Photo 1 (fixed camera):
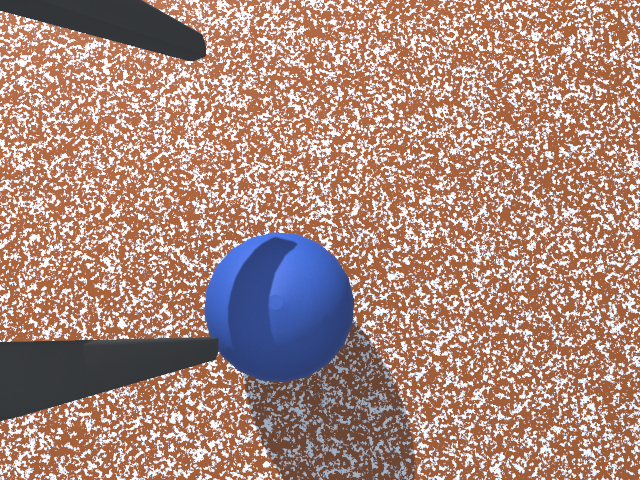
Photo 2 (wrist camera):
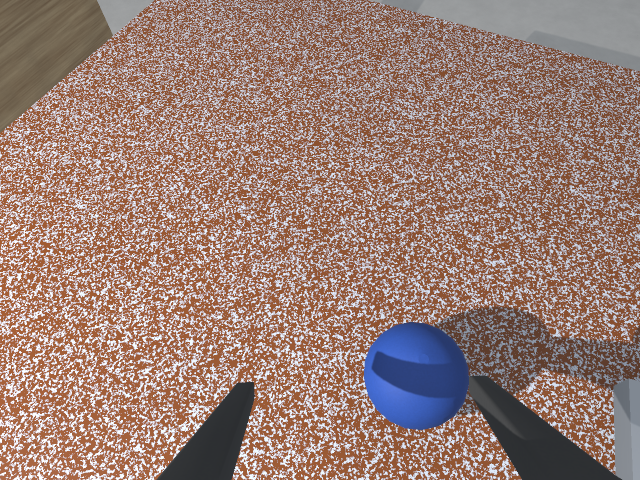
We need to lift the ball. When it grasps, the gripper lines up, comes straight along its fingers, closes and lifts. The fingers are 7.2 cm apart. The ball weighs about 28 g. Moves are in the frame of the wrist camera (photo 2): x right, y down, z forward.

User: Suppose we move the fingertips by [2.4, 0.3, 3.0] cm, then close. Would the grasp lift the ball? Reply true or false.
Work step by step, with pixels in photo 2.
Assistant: Open fingertips: [325, 372] and [505, 367]
Their height above the table: 4.0 cm
Way in: clear.
The fingers overlap it by 0.6 cm from their tips.
They meet a corner or a slope.
That's too steep for friction to hold.
Answer: false

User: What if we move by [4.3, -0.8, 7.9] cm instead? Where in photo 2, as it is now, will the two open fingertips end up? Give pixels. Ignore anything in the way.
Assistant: [361, 324] and [503, 320]

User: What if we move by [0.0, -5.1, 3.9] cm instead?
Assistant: [267, 239] and [438, 233]
